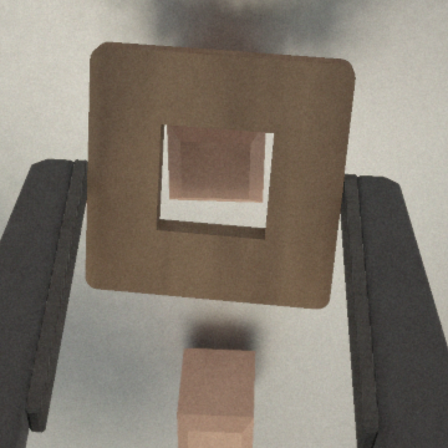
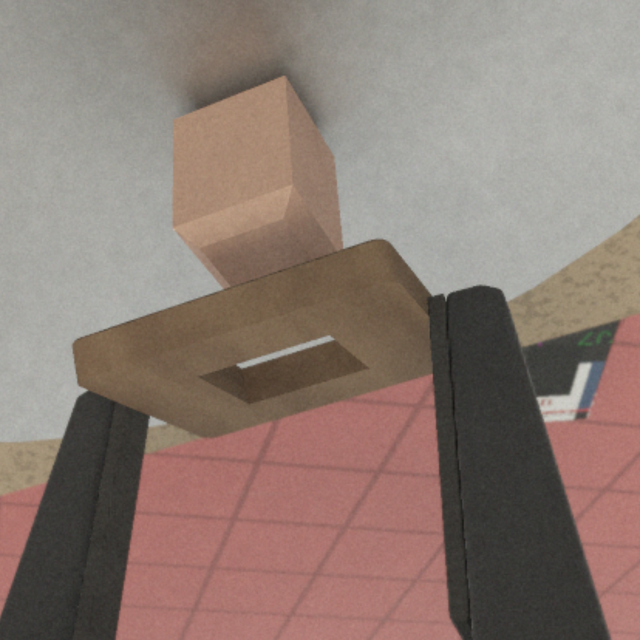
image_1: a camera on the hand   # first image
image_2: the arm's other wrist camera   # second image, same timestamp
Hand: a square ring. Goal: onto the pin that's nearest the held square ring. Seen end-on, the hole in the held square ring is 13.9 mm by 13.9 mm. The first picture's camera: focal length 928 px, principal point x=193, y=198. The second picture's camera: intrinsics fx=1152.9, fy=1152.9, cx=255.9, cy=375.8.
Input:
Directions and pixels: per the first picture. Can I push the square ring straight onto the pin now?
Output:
No. Tilt the square ring's rear end 3° right and 18° farther from the camera, pivoting on its leading end. Roll it 2° counterclockwise, as seen from its rear end. Move the square ring 4.4 mm farther from the camera. Then push it straight on.

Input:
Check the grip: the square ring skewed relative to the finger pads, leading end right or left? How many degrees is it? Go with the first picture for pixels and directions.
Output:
Right, 3°
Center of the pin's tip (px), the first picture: x=215, y=171
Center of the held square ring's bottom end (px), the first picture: x=216, y=173
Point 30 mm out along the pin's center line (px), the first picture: x=201, y=327
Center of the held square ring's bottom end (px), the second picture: x=278, y=334
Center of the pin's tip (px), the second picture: x=261, y=260
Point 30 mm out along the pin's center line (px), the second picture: x=273, y=522
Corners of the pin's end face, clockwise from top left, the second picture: x=199, y=248, x=283, y=218, x=321, y=272, x=240, y=298
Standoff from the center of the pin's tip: 6.5 mm
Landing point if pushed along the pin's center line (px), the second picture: x=275, y=284
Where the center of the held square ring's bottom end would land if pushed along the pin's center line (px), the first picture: x=218, y=145
